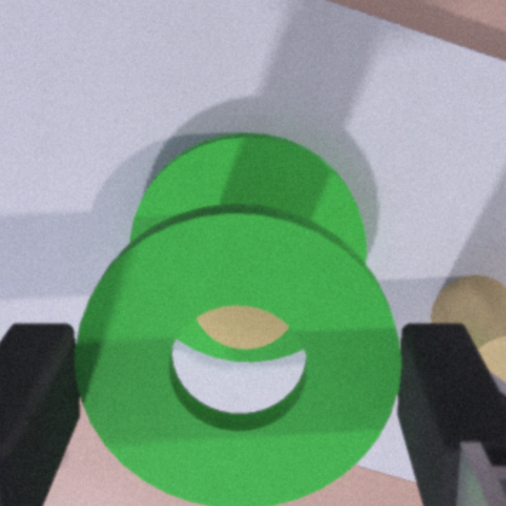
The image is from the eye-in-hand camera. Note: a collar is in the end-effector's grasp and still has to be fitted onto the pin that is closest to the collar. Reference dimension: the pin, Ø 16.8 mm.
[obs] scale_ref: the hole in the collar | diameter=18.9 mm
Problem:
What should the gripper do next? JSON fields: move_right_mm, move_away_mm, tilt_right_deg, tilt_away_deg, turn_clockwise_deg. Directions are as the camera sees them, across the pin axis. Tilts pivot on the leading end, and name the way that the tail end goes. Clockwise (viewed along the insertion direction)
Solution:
{"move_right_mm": 0.3, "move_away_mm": -0.7, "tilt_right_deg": 0, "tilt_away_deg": 0, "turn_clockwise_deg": 0}
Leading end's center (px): (239, 353)
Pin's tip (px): (245, 301)
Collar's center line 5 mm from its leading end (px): (238, 369)
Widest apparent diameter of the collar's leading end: 312 px
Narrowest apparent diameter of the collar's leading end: 283 px
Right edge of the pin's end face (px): (296, 305)
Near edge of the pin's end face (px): (248, 252)
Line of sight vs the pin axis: 22°
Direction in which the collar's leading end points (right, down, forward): [0.00, -0.31, 0.95]
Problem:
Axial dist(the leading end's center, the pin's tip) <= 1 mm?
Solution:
No
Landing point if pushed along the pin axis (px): (242, 305)
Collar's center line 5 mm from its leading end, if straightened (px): (238, 369)
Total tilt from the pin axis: 0°
